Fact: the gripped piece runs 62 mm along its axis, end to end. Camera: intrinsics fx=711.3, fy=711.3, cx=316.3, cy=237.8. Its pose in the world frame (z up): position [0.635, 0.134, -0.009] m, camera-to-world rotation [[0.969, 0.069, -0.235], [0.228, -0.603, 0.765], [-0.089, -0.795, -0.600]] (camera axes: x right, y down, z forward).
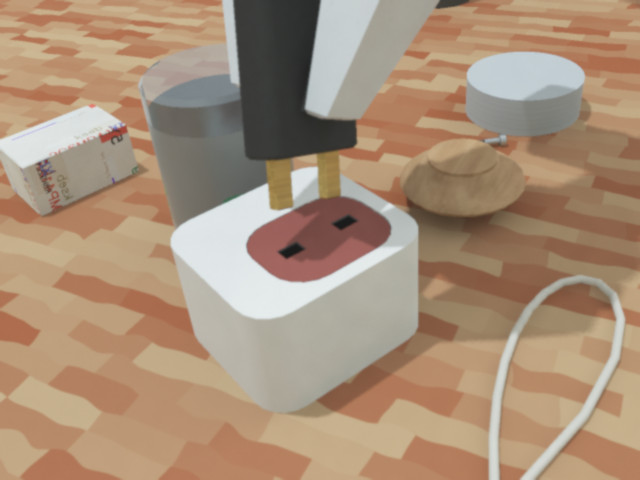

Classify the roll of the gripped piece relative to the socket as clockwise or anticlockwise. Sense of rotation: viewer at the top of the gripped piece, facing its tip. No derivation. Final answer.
anticlockwise

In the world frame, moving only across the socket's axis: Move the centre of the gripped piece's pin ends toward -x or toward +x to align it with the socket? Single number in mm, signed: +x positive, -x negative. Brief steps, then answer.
Move to the right ≈ 2.6 mm, along [0.95, 0.30, 0.00]
Move away from the viewer ≈ 1.5 mm, along [-0.30, 0.95, 0.00]
x: 2.6 × 0.95 + 1.5 × -0.3 = 2.0 mm
Answer: 2.0

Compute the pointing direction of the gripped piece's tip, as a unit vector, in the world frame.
[0.07, -0.41, -0.91]

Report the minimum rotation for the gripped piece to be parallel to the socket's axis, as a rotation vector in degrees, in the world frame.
[24, 4, 0]

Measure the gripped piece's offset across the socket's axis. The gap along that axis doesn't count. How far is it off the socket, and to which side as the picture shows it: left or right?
2.6 mm to the left

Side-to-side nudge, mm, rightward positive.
2.6 mm

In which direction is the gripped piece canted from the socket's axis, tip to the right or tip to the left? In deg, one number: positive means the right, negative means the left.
-3

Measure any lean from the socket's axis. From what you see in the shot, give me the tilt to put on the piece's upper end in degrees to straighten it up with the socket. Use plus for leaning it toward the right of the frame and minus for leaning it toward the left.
-3°

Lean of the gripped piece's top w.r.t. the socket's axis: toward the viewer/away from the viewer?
away

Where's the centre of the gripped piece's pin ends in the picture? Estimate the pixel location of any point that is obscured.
(306, 203)

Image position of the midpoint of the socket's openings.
(318, 235)

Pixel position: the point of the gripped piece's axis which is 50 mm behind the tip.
(296, 38)

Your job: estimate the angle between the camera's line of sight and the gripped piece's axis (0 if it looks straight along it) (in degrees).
80 deg

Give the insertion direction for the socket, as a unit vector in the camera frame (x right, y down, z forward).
[0.09, 0.80, 0.60]

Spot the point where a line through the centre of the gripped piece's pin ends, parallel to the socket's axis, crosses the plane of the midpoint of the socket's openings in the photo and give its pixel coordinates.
(311, 239)

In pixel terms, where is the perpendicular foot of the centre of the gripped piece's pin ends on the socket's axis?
(314, 199)

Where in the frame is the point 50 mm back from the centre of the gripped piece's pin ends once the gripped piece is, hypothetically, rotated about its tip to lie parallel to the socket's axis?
(288, 51)
